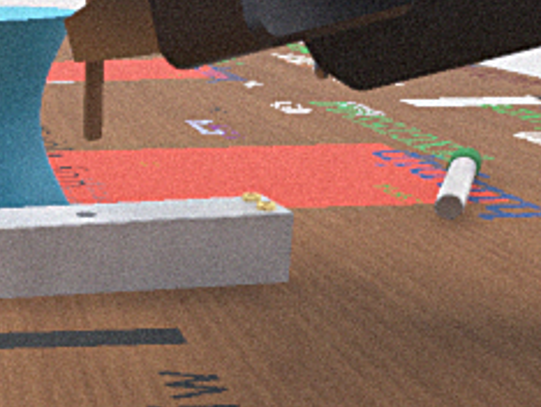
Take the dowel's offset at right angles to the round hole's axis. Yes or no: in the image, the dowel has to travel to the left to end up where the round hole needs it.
Yes
